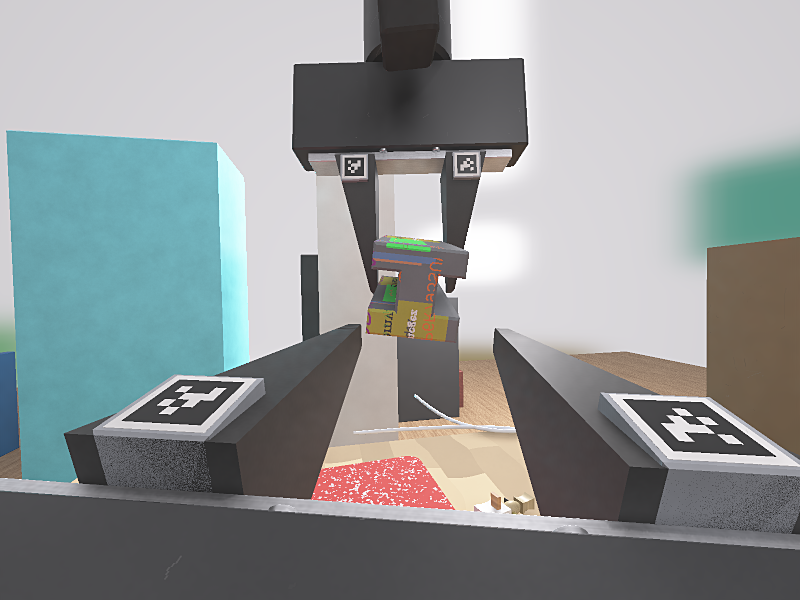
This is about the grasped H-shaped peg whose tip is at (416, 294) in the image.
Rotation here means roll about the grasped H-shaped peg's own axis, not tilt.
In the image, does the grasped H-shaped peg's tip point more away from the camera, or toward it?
Toward
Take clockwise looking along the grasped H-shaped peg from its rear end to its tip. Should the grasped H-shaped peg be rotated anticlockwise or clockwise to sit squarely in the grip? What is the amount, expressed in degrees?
7.2 degrees clockwise
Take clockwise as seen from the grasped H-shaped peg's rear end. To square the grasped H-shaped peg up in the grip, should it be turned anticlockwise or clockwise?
Clockwise
